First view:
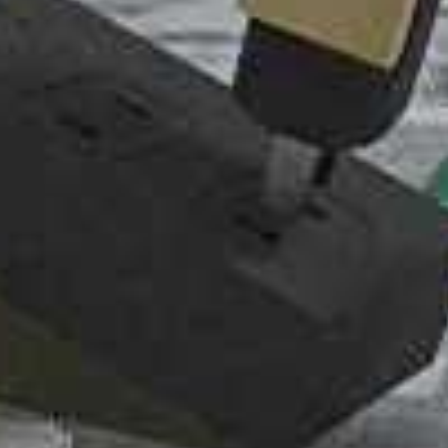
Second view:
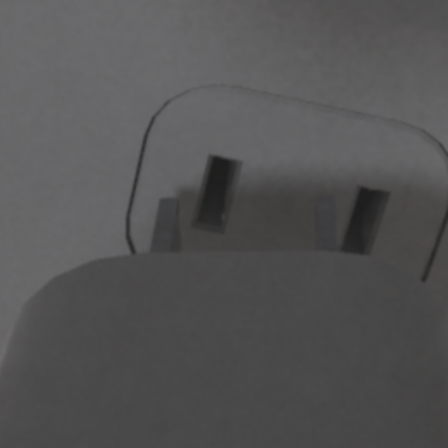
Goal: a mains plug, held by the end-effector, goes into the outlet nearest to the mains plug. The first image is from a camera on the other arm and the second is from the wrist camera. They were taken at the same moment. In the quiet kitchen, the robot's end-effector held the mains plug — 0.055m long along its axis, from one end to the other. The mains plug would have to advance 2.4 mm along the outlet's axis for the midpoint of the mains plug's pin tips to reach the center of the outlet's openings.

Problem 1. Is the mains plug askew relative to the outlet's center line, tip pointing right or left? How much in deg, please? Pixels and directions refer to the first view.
Right, 1 degree
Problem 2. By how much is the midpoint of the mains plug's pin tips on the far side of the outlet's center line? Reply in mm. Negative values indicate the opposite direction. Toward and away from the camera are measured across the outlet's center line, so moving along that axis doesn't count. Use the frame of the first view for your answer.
3.2
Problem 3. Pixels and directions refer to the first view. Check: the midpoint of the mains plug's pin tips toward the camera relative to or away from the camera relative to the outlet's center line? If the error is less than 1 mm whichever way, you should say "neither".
Away
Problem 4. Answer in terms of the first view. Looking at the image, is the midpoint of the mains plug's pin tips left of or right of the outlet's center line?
Right
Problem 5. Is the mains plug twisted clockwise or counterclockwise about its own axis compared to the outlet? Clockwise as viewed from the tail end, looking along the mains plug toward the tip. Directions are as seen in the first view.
Counterclockwise
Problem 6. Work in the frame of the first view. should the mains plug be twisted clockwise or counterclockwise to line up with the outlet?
clockwise
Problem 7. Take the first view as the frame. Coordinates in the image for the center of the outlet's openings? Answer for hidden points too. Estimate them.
(281, 217)
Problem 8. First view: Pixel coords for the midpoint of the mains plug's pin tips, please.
(294, 195)
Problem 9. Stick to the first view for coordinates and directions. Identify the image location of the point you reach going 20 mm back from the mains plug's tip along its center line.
(328, 74)
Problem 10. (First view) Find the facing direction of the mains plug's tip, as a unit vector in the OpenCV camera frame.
[-0.25, 0.79, 0.56]
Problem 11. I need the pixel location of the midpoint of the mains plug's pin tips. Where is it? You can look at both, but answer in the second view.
(248, 225)
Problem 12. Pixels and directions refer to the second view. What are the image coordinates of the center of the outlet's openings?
(290, 209)
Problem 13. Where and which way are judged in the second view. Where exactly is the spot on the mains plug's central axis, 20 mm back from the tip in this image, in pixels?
(234, 419)
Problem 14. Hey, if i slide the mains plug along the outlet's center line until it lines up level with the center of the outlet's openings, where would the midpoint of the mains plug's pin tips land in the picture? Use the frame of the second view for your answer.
(250, 207)
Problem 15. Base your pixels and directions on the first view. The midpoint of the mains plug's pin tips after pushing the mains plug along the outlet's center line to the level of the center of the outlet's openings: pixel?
(290, 209)
